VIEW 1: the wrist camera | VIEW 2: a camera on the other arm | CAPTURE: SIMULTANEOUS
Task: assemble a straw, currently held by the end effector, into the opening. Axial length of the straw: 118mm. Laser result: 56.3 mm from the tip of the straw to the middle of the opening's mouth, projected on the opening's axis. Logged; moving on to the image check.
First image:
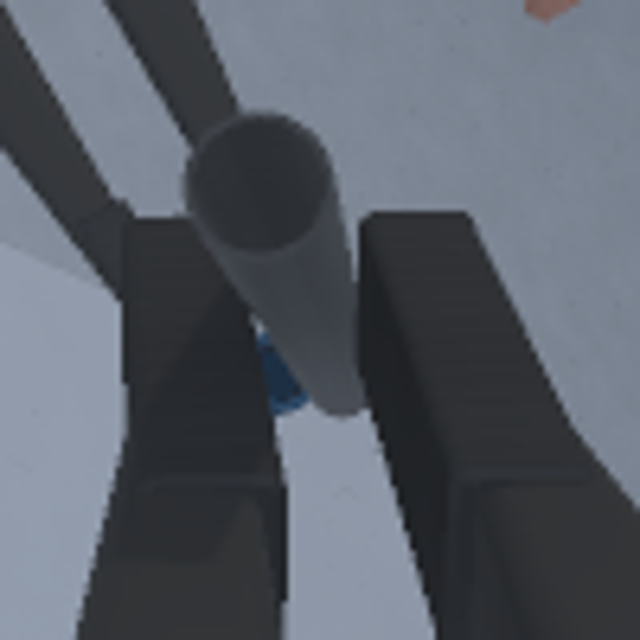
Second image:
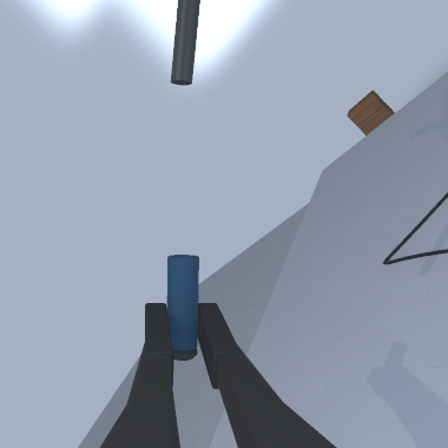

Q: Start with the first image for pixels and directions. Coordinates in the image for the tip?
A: (341, 382)
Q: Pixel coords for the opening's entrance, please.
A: (280, 371)
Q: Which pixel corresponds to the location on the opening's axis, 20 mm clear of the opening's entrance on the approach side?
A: (289, 364)
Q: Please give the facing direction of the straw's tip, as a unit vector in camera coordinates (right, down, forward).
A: [0.13, 0.19, 0.97]
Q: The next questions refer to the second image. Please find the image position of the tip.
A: (181, 82)
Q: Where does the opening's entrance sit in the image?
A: (183, 256)
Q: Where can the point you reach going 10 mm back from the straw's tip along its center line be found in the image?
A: (184, 49)
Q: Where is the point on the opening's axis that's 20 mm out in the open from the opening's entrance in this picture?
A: (184, 195)
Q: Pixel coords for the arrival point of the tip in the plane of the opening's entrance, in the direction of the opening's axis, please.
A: (179, 254)
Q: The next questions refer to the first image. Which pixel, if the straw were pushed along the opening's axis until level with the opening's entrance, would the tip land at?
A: (303, 397)
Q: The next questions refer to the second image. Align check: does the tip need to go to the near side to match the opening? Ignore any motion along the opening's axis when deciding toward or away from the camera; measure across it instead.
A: yes
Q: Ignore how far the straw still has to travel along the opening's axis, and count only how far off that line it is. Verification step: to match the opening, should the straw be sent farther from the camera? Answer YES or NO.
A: NO
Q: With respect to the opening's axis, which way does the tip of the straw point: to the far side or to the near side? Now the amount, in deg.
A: far side, 4.9°
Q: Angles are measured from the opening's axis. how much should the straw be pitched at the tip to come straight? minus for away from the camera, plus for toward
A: +4.9°
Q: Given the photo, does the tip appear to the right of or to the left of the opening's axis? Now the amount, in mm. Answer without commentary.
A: left, 1 mm
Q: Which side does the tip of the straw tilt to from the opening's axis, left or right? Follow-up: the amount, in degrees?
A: left, 5.1°
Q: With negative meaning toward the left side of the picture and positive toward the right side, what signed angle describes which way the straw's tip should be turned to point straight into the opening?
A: +5.1°
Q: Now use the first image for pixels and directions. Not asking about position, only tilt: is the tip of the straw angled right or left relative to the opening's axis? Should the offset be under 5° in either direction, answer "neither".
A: right
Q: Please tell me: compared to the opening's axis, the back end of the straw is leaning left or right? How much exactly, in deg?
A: left, 6.6°
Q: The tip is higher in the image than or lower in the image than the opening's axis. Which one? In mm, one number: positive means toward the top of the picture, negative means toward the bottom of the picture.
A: -3
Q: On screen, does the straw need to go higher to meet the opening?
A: Yes
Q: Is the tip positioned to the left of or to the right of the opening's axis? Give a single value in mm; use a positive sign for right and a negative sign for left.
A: 3
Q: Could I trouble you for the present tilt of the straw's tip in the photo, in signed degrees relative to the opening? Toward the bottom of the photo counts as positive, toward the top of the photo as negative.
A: +2.4°
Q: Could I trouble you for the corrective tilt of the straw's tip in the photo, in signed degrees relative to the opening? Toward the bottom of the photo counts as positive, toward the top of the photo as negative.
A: -2.4°
